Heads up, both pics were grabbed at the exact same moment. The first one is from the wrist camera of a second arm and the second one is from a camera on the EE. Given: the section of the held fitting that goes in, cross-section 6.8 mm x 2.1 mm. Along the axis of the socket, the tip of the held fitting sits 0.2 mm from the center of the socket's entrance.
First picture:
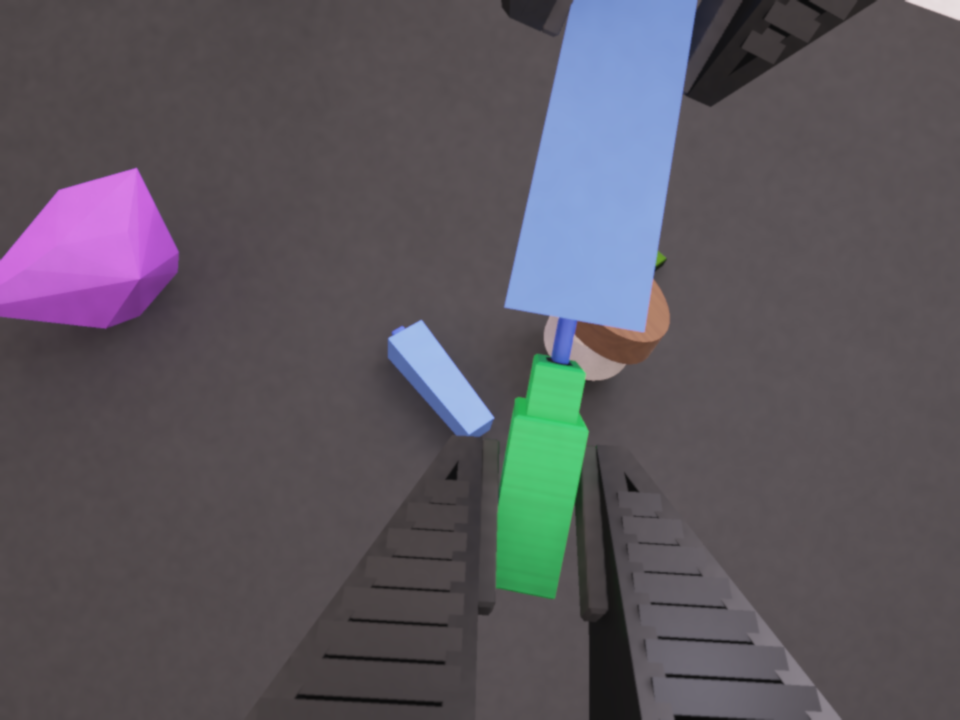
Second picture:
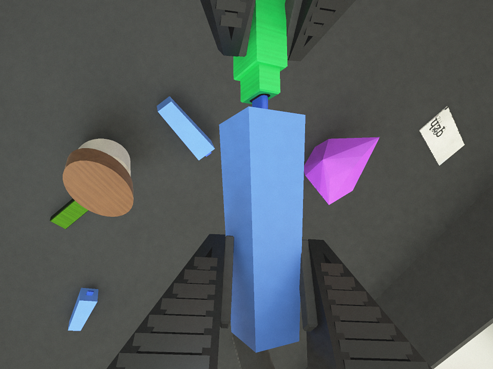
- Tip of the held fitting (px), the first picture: (559, 360)
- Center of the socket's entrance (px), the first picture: (558, 361)
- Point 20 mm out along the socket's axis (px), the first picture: (587, 214)
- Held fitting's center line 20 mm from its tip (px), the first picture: (587, 213)
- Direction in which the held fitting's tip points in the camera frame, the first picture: [-0.17, 0.98, 0.11]
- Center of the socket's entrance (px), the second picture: (259, 98)
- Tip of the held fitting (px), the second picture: (259, 98)
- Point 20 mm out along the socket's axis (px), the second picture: (261, 169)
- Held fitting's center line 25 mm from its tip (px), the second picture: (261, 187)
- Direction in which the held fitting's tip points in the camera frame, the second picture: [-0.01, -1.00, 0.08]
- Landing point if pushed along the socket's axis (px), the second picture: (259, 98)
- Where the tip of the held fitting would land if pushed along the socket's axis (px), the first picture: (559, 361)

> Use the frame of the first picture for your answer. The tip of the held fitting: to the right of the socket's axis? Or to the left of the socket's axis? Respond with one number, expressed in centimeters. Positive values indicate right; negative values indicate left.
0.01

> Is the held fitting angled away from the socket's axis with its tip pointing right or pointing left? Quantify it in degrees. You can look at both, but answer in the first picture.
0.0°

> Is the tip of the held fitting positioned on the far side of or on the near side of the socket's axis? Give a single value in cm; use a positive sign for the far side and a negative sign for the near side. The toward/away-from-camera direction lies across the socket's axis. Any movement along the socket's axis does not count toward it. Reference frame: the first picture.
-0.01

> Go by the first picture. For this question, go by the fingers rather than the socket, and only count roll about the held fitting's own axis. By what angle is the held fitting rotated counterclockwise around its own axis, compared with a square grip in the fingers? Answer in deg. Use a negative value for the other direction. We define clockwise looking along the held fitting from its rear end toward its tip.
-23.6

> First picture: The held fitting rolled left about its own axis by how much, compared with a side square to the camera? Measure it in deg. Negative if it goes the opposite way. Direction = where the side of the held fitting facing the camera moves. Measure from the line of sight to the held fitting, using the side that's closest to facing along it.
-4.8
